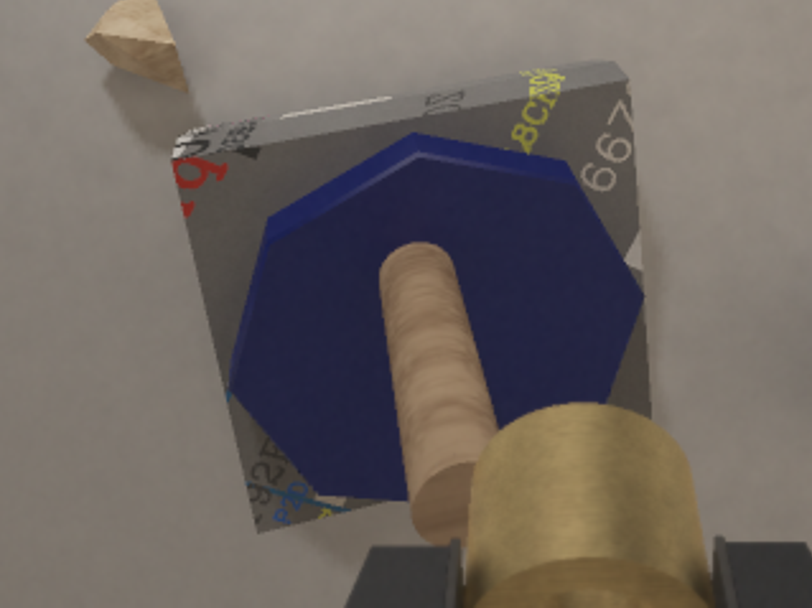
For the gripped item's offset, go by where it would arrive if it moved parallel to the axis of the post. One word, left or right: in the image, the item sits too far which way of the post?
right
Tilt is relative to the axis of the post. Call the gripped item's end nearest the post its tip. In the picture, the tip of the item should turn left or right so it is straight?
left
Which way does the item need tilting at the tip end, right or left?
Left
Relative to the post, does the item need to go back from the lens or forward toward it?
Back from the lens, 26.9 mm.
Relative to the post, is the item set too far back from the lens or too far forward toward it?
Too far forward toward the lens, 26.9 mm.
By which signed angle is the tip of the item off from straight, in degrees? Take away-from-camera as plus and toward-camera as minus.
-2°
